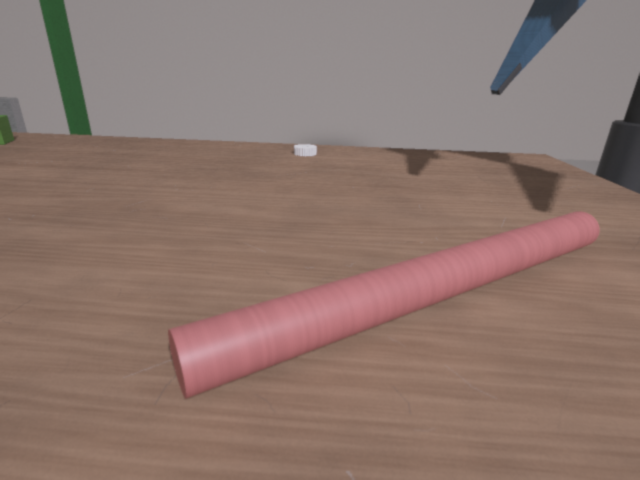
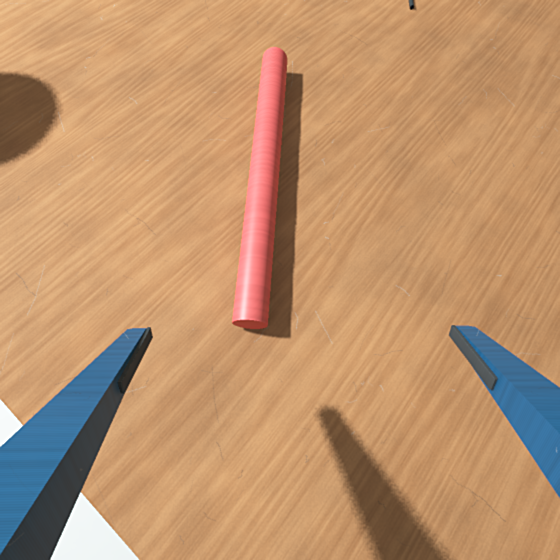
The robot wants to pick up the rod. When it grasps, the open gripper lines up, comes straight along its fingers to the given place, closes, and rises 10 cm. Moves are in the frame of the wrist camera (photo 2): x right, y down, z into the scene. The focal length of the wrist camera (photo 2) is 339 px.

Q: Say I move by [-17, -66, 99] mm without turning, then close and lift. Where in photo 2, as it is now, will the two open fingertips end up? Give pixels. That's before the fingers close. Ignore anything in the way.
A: [184, 202] and [344, 202]

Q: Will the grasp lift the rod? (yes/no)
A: yes

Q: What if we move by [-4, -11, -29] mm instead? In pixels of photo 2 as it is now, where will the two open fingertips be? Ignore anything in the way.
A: [94, 306] and [492, 304]

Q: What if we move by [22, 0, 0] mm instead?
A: [216, 332] and [512, 329]

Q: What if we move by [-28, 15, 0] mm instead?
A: [69, 376] and [368, 373]

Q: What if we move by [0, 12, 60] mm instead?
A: [196, 338] and [391, 336]

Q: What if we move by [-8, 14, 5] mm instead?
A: [136, 368] and [421, 365]

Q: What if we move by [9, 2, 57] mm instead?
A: [213, 319] and [412, 318]

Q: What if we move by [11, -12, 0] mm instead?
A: [186, 294] and [483, 293]
